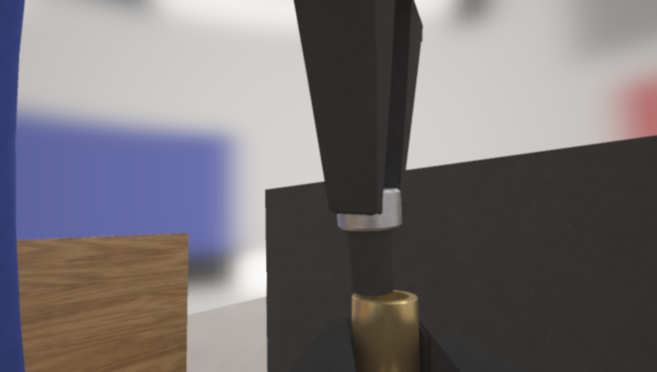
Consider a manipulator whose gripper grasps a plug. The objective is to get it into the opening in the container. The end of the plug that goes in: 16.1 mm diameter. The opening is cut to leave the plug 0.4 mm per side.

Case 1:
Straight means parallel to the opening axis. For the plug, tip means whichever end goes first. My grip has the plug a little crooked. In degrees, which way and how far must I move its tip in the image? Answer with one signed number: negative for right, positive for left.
2°
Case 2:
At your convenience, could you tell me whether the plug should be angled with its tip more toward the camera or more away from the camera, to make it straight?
Toward
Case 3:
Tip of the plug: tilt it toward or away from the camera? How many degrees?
Toward, 8°
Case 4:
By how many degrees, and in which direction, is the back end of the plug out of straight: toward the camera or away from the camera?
8°, toward the camera
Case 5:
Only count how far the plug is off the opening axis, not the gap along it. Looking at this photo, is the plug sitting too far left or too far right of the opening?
It's sitting too far left.
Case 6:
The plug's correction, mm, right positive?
4.2 mm
